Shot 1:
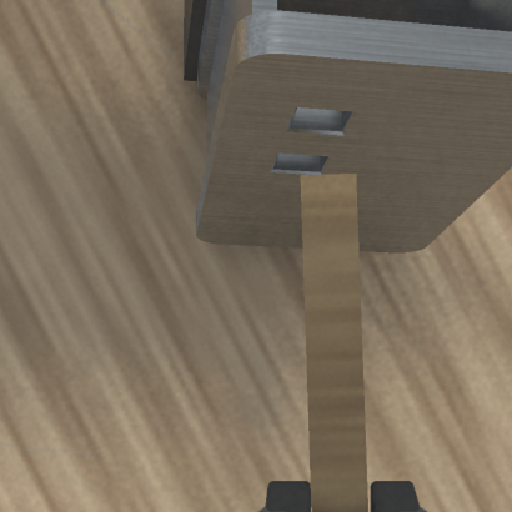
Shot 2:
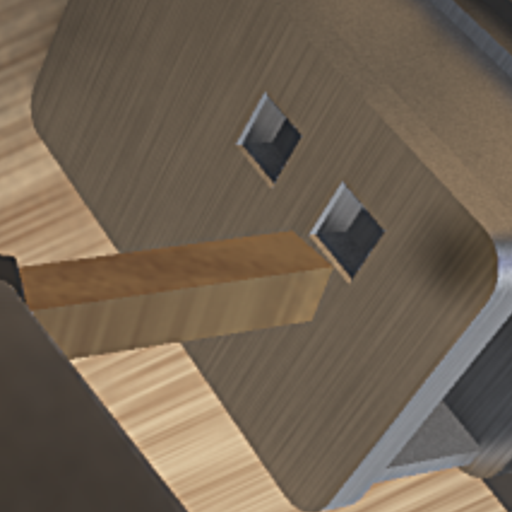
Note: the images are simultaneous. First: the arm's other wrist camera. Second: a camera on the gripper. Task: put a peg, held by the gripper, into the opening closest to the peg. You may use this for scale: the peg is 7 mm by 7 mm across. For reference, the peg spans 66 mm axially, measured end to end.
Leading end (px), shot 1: [327, 183]
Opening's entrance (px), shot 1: [321, 122]
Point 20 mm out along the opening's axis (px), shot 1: [321, 266]
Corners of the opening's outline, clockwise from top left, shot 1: [298, 108], [353, 112], [342, 134], [289, 130]
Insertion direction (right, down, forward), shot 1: [0.00, -1.00, 0.07]
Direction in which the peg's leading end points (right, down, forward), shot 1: [-0.03, -1.00, 0.07]
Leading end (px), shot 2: [301, 275]
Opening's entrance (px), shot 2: [345, 233]
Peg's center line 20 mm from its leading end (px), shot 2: [147, 298]
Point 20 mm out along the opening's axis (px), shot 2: [203, 248]
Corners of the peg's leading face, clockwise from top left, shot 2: [292, 230], [333, 266], [311, 320], [272, 283]
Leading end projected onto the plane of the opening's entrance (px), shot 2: [375, 266]
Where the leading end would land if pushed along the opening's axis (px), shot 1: [327, 104]

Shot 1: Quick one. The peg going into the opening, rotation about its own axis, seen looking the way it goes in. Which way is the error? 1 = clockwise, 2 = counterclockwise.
2

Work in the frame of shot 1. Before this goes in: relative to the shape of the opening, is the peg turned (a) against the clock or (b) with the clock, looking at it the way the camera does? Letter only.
a

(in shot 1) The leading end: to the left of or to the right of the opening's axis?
Right

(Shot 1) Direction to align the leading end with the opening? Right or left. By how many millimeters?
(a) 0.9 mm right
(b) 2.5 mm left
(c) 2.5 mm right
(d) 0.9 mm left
d

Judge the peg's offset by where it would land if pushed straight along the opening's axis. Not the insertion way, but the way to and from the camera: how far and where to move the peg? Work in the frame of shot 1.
5.6 mm farther from the camera

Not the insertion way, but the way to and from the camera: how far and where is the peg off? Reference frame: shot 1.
5.6 mm too close to the camera
